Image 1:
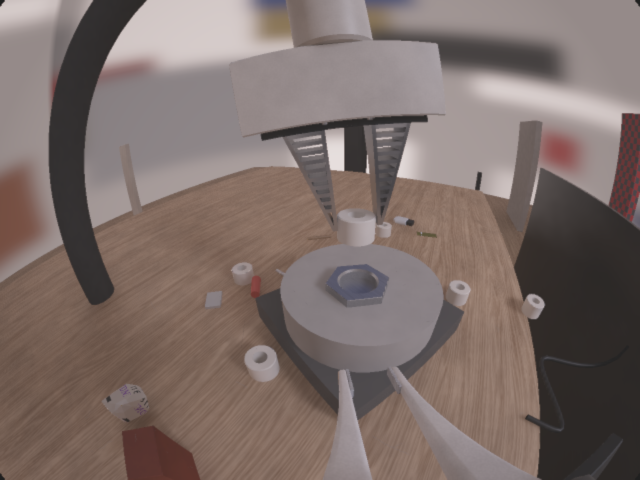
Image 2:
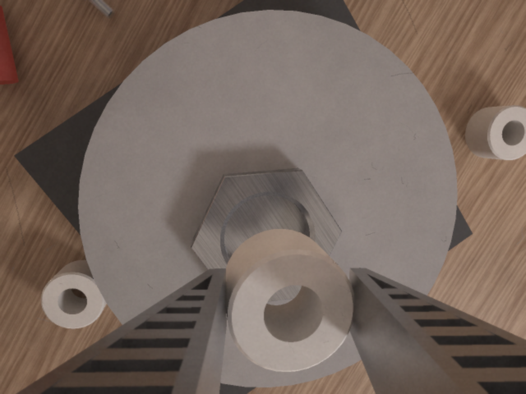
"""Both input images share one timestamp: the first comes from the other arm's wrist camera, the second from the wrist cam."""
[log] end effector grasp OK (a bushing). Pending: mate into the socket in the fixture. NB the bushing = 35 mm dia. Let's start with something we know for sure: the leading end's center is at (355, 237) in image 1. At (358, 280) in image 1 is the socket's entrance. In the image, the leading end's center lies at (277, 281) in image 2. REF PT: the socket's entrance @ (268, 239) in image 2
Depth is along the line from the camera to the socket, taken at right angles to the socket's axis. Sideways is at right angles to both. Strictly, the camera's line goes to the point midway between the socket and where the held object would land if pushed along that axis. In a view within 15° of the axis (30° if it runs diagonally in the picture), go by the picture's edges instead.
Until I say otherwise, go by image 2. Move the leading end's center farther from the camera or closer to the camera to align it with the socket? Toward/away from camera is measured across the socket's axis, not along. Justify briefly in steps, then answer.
Image 2: leading end at (277, 281), socket at (268, 239)
Image 1: leading end at (355, 237), socket at (358, 280)
Let g be the gap along the axis, d the offset away from image 2's camera, and s the offset to the right in image 2
s ≈ -4.4 mm
In image 2 it looks 13.2 mm out along the axis: 0.31 g + 0.95 d + 0.04 s = 13.2
In image 1 it looks 39.7 mm out along the axis: 0.81 g - 0.46 d + 0.37 s = 39.7
Solving: g = 49.8 mm, d = -2.2 mm
So: farther
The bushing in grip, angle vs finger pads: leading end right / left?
left
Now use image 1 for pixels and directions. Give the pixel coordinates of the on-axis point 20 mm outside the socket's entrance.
(359, 264)
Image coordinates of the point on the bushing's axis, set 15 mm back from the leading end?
(356, 222)
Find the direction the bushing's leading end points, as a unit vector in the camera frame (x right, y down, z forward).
[0.03, 0.89, 0.45]
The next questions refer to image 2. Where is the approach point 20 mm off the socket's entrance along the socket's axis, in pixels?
(276, 253)
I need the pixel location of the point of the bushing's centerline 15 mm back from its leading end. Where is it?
(287, 301)
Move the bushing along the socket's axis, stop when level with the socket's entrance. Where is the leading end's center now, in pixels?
(257, 239)
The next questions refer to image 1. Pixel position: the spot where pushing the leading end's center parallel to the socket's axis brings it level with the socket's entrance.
(353, 280)
